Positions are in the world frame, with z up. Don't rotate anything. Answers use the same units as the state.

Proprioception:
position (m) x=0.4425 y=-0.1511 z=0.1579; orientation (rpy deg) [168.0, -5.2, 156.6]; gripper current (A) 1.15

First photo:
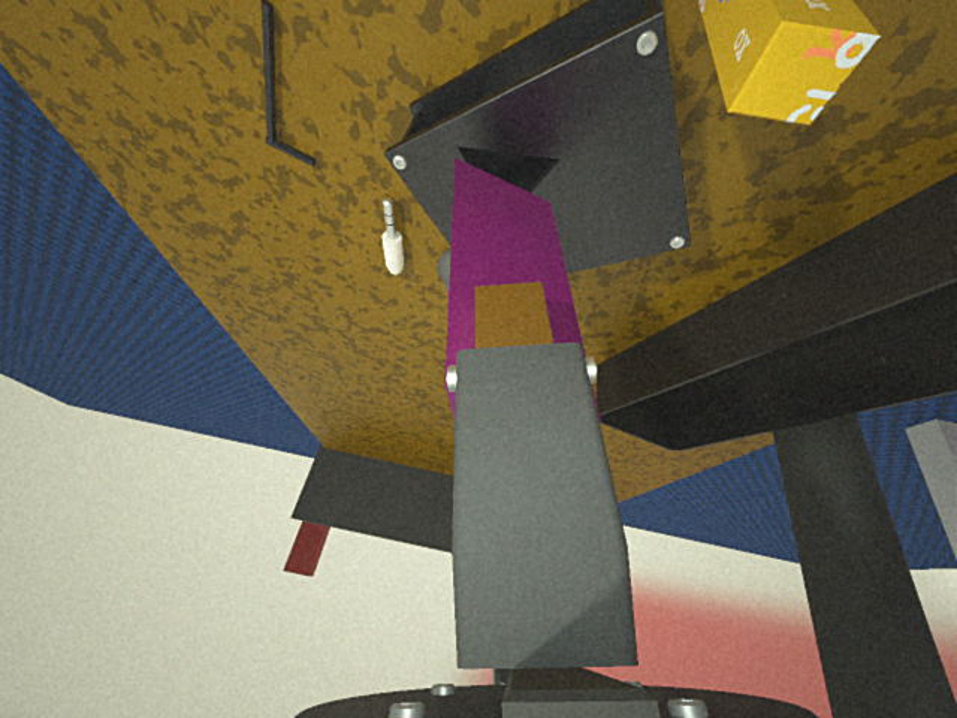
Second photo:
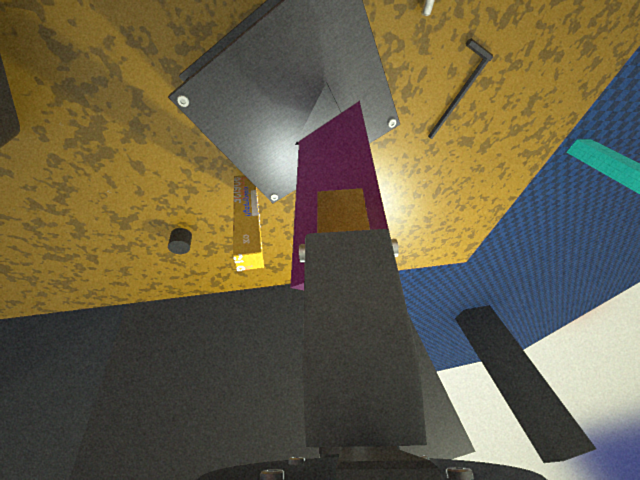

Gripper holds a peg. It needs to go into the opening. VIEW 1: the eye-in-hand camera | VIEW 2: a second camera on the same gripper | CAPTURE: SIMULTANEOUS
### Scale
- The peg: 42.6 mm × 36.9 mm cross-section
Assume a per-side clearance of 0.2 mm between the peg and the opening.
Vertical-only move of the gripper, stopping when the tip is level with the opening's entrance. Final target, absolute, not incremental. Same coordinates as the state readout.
x=0.4425 y=-0.1511 z=0.1385
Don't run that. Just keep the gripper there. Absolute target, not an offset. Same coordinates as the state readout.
x=0.4425 y=-0.1511 z=0.1579
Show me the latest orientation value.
[168.0, -5.2, 156.6]
